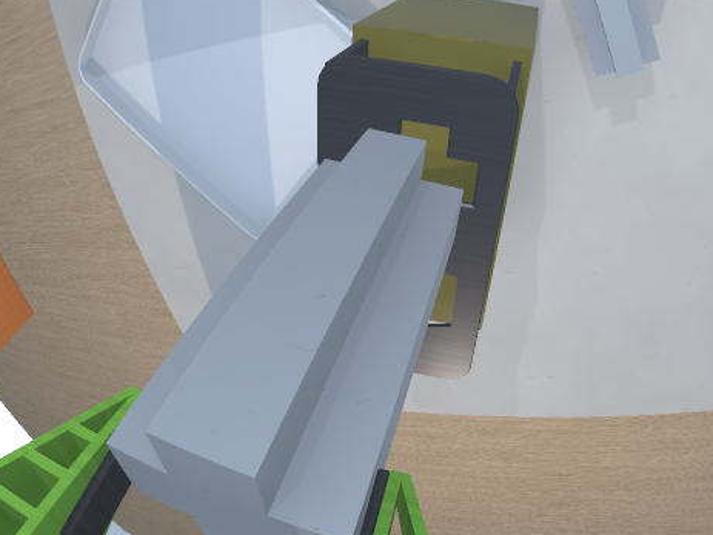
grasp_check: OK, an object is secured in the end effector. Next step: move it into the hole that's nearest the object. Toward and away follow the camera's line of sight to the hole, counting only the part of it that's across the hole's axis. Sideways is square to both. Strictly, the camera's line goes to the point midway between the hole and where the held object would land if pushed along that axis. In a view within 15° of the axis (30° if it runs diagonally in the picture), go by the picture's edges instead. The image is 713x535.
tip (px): (390, 198)
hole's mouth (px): (420, 175)
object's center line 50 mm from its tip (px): (310, 347)
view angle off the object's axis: 34 degrees
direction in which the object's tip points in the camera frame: [0.16, -0.50, 0.85]
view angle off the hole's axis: 31 degrees
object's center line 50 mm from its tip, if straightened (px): (310, 347)
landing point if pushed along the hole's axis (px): (425, 135)
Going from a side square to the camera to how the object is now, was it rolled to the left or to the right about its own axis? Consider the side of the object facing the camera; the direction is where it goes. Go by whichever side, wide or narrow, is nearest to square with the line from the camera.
left
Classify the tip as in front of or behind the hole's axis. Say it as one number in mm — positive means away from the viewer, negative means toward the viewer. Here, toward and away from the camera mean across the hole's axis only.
-13.3
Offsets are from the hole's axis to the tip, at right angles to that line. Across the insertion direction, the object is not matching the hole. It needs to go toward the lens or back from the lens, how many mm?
Back from the lens, 13.3 mm.
